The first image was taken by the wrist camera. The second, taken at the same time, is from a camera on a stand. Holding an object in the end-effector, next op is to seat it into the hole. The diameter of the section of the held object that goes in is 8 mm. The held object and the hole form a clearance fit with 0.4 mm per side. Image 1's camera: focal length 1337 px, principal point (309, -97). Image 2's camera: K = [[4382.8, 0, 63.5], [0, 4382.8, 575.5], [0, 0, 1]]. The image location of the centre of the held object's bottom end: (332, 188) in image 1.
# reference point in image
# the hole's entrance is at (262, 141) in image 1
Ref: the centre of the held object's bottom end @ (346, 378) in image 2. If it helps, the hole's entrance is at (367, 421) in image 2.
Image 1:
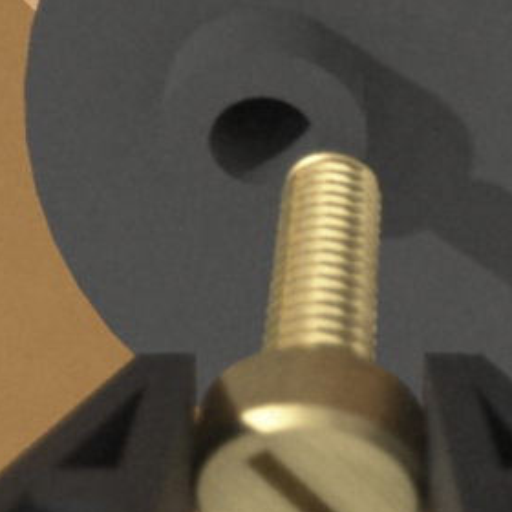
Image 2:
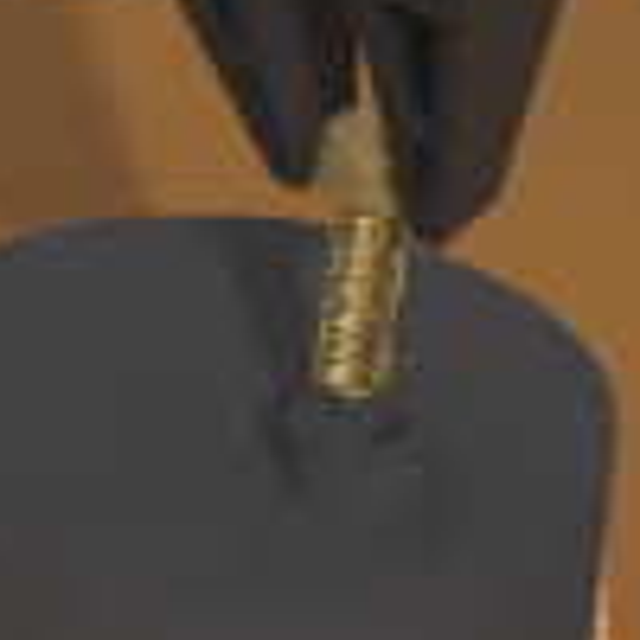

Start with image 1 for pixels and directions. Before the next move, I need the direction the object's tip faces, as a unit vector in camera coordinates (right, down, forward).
[0.07, -0.47, 0.88]

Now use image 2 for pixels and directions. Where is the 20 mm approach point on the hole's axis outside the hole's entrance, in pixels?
(381, 258)

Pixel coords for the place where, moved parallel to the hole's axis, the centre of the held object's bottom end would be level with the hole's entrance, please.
(345, 392)

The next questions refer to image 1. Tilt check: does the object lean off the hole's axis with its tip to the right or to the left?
right

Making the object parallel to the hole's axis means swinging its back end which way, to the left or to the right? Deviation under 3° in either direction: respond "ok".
right

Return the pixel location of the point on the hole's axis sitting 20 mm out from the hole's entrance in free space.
(253, 313)

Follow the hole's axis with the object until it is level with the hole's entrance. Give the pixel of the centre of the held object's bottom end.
(331, 175)

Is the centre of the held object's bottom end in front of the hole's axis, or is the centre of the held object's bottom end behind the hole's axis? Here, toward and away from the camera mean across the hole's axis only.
behind

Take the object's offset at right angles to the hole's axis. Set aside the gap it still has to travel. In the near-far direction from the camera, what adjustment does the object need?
Move it nearer the camera.

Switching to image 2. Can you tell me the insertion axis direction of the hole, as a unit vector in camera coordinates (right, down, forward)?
[-0.04, 0.85, 0.53]

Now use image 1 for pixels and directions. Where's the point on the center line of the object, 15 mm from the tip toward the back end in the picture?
(320, 325)

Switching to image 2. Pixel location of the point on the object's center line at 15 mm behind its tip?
(368, 258)

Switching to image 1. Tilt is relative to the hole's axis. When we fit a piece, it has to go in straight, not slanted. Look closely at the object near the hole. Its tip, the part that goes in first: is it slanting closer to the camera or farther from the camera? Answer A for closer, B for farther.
A

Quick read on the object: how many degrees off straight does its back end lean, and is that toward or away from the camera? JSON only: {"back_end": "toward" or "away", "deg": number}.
{"back_end": "away", "deg": 3}

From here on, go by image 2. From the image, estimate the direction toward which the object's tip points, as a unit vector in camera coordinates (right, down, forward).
[-0.12, 0.84, 0.53]
